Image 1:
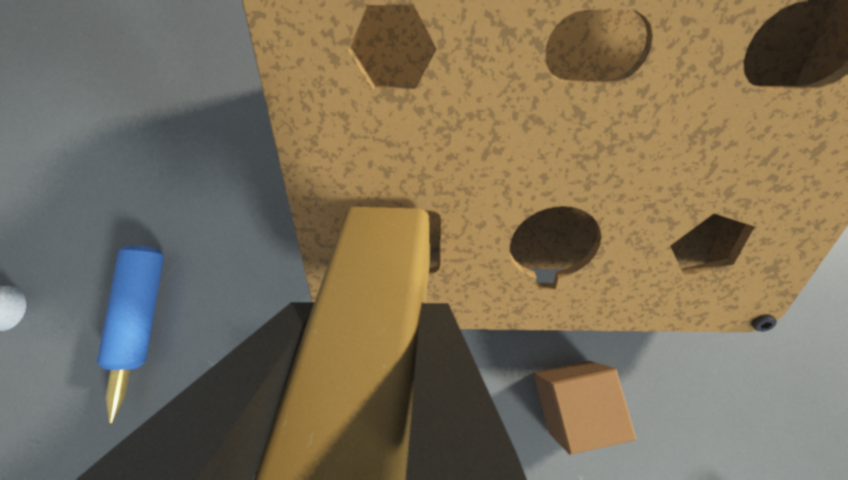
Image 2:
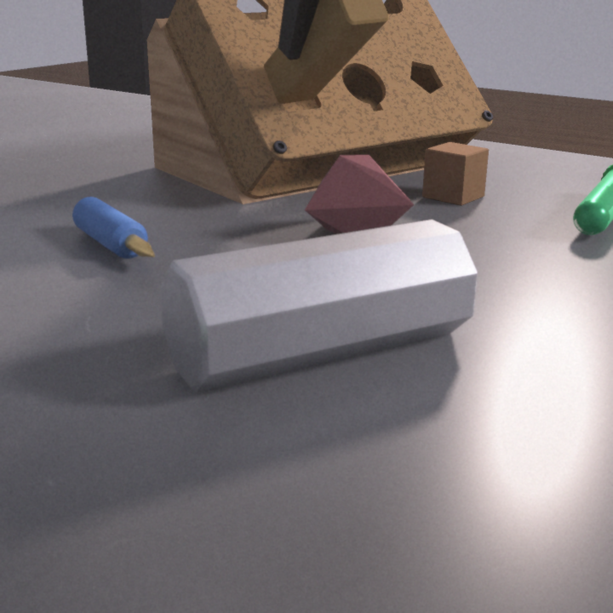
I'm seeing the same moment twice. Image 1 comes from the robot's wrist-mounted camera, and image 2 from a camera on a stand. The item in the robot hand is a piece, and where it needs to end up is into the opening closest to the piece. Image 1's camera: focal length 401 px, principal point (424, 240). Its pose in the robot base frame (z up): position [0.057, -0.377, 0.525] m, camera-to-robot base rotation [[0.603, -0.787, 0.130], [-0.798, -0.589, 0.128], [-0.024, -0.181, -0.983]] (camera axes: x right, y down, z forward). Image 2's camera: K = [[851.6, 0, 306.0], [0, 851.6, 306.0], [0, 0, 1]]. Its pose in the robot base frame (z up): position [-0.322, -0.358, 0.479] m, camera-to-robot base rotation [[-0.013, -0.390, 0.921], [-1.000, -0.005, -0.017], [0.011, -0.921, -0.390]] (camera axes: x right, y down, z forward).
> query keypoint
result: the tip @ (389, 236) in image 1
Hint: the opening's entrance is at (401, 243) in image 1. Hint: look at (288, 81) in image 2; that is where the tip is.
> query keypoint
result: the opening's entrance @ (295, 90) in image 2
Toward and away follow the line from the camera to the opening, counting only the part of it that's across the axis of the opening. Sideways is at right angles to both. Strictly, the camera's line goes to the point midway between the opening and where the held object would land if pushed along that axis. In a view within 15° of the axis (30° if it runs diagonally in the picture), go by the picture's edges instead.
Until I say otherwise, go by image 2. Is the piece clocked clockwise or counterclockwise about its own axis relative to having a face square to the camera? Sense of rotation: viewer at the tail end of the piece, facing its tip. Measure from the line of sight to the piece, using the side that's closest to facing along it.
Clockwise
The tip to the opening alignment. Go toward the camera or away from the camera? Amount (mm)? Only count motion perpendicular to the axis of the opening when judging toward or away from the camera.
0.0 mm
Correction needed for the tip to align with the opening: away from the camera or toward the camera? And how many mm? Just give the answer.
0.0 mm
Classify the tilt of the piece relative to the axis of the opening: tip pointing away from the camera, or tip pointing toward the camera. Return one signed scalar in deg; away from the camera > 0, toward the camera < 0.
7.6
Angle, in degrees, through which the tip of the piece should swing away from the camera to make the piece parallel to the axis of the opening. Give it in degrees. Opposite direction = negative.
-7.6
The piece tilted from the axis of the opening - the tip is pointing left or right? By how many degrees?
Left, 4.7°
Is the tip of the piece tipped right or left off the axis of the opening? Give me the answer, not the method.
Left
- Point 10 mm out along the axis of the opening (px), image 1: (399, 267)
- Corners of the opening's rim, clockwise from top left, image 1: (359, 210), (441, 210), (440, 273), (366, 273)
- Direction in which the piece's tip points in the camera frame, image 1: [0.08, -0.68, 0.72]
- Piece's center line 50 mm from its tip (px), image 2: (343, 18)
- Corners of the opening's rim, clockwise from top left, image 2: (267, 73), (304, 70), (323, 107), (286, 112)
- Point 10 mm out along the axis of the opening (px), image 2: (305, 76)
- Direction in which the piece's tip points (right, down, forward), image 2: [-0.45, 0.28, 0.85]
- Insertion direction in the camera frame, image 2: [-0.44, 0.42, 0.79]
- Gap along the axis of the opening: 1.9 mm
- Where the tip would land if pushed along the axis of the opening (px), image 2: (287, 84)
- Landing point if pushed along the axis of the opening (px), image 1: (390, 232)
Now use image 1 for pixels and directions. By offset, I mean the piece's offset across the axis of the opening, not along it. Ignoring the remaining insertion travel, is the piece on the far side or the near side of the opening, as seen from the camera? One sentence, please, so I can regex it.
It is on the near side.
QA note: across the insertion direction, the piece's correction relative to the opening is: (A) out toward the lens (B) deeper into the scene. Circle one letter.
B
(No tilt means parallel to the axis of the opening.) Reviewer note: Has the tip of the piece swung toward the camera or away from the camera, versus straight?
The tip has swung 8.7° toward the camera.
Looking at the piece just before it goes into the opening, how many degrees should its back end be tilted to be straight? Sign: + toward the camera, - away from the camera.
+8.7°
